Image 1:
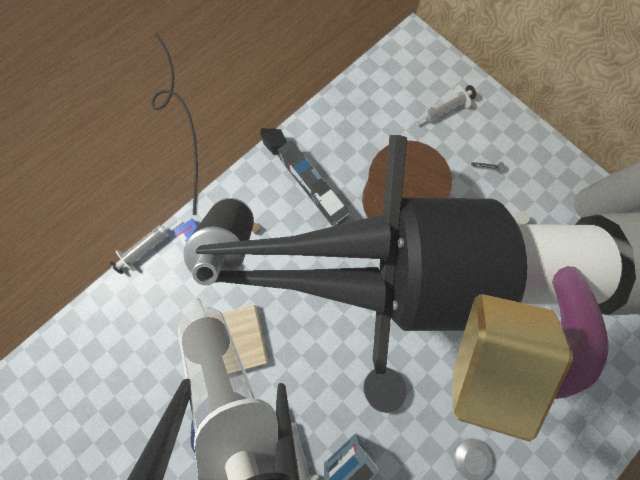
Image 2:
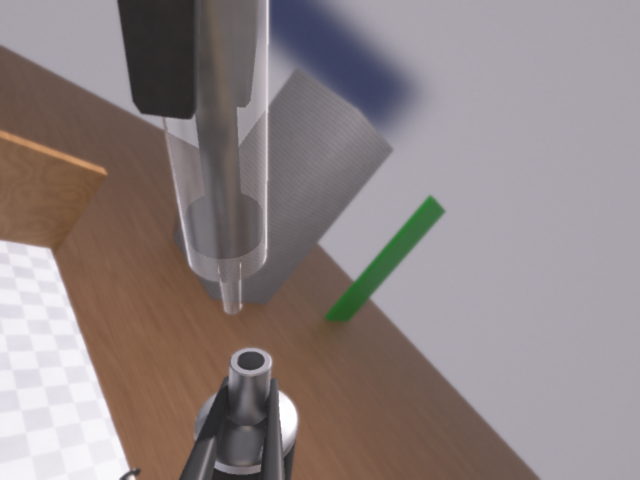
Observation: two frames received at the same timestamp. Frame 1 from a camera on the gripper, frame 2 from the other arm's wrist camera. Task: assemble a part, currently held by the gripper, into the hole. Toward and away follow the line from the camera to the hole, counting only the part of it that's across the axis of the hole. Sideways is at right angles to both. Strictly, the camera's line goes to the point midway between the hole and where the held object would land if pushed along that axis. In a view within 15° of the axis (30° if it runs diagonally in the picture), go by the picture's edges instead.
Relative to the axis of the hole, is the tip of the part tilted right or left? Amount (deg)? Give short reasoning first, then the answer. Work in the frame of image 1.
Tip at (195, 302)
50 mm back along its center line: (214, 372)
If it were straight, that would be at (160, 377)
The difference has a component of 47.1 px right
At about 3.06 px/mm, that's 47.1 / 3.06 = 15.4 mm
Its tail end leans asin(15.4 / 50) = 18° that way, so its tip points left
Final answer: 18° left
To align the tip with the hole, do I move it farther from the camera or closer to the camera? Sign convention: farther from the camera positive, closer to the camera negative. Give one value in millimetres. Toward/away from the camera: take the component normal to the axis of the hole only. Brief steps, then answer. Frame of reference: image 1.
Image 1: tip at (195, 302), hole at (204, 274)
Image 2: tip at (232, 307), hole at (250, 360)
Let g be the gap along the axis, d the offset away from image 1's camera, and s the offset to the right in image 1
s ≈ 1.6 mm
In image 1 it looks 12.9 mm out along the axis: 0.46 g + 0.89 d - 0.01 s = 12.9
In image 2 it looks 14.0 mm out along the axis: 0.76 g + 0.34 d - 0.55 s = 14.0
Solving: g = 17.0 mm, d = 5.7 mm
Final answer: -5.7
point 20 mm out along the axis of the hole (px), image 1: (195, 293)
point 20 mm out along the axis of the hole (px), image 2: (253, 302)
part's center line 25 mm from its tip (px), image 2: (227, 242)
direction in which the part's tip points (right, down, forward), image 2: [-0.10, 0.74, 0.66]
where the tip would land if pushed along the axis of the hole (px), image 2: (231, 356)
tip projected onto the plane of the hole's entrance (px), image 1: (203, 285)
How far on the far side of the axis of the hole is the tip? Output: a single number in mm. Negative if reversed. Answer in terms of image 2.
1.9
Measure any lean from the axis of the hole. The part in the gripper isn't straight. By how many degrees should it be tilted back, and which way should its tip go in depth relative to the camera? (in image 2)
19°, tip toward the camera
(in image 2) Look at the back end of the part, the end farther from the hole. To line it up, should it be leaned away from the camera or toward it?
Away
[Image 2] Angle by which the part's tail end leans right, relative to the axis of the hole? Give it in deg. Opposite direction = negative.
-4
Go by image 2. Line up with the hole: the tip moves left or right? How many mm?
5.7 mm right
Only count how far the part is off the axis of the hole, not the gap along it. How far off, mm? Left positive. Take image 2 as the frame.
5.7 mm
